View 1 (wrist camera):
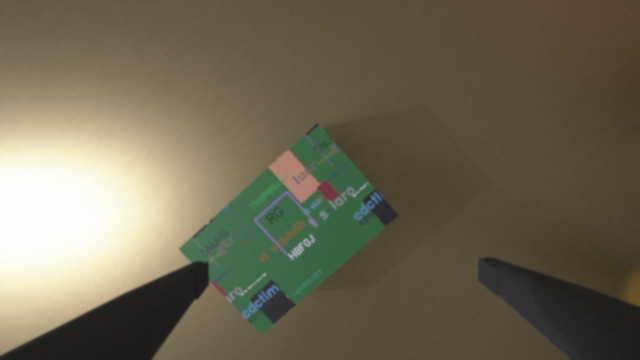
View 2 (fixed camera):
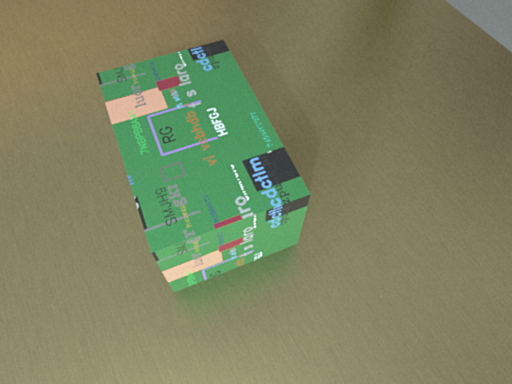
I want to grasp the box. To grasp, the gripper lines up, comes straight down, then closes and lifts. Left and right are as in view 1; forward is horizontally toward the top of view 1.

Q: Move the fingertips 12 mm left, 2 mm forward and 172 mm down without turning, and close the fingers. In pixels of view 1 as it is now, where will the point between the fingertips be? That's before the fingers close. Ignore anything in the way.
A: (314, 199)

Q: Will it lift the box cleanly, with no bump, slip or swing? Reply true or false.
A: false
